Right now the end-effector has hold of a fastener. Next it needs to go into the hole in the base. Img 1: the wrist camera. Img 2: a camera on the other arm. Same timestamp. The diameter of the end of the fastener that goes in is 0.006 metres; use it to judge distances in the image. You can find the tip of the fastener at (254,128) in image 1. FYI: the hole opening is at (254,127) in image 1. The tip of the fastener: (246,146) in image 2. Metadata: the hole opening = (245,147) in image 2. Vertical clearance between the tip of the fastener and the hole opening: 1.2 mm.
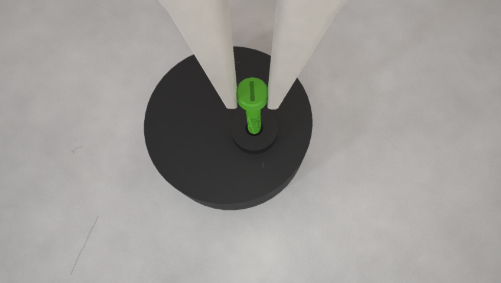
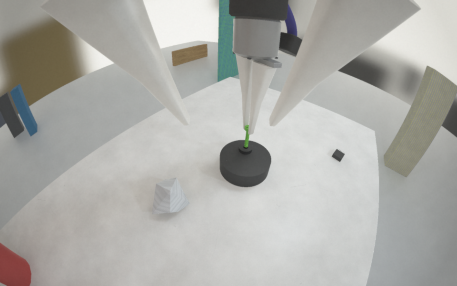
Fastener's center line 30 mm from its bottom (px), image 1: (252,101)
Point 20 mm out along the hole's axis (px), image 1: (253,110)
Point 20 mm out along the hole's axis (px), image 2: (246,137)
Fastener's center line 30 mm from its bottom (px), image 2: (248,131)
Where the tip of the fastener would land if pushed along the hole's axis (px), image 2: (246,146)
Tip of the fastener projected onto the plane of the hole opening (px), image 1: (254,128)
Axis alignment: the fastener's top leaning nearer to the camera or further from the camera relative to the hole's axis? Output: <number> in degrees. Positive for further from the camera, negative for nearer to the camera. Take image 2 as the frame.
0
